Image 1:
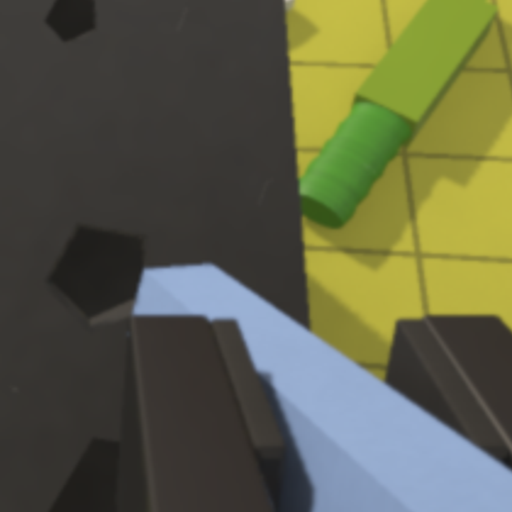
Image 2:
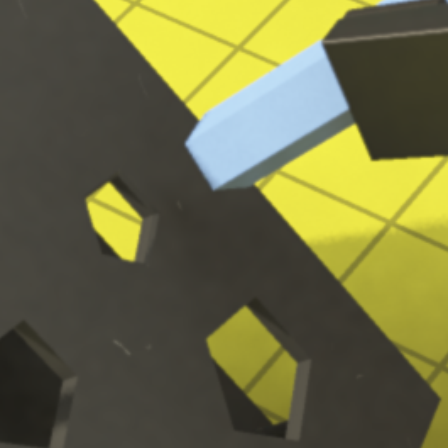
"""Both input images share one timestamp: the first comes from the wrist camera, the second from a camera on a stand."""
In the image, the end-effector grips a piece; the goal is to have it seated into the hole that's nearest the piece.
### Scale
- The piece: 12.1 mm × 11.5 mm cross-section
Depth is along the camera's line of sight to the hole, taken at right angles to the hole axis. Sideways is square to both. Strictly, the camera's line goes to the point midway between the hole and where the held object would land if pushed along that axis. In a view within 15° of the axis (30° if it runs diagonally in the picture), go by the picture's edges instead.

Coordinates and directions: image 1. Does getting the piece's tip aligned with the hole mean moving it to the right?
no
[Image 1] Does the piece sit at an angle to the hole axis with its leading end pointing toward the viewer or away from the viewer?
away
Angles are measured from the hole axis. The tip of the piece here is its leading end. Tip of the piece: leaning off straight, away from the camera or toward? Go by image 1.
Away
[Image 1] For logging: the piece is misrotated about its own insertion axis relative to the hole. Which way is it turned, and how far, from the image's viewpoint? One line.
counterclockwise 14 degrees
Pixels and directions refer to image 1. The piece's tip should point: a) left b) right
b
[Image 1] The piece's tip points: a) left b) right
a
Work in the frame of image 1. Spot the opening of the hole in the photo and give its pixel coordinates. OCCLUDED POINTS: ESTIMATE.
[102, 276]
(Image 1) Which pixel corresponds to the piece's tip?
[178, 311]
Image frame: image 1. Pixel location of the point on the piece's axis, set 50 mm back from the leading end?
[383, 504]
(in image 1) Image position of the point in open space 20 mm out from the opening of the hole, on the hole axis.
[125, 336]
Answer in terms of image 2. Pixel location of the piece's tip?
[216, 156]
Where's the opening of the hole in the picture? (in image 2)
[123, 220]
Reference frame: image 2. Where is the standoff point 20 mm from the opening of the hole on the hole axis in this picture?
[221, 181]
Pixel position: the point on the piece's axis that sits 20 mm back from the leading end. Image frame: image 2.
[314, 96]
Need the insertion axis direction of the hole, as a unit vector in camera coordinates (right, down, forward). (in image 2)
[-0.69, 0.26, 0.67]
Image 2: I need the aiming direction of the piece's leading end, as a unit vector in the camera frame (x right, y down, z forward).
[-0.65, 0.38, 0.65]
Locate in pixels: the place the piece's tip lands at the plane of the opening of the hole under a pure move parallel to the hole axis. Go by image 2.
[138, 188]
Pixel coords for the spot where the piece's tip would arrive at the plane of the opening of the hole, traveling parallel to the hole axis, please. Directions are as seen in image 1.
[153, 266]
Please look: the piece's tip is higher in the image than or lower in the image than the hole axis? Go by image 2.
higher
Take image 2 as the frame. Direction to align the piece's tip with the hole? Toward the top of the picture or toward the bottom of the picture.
down
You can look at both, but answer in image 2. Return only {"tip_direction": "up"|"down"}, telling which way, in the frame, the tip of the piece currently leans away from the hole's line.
{"tip_direction": "down"}
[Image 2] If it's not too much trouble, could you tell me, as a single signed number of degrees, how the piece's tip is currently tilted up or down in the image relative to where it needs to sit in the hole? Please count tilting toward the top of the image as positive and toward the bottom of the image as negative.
-7°
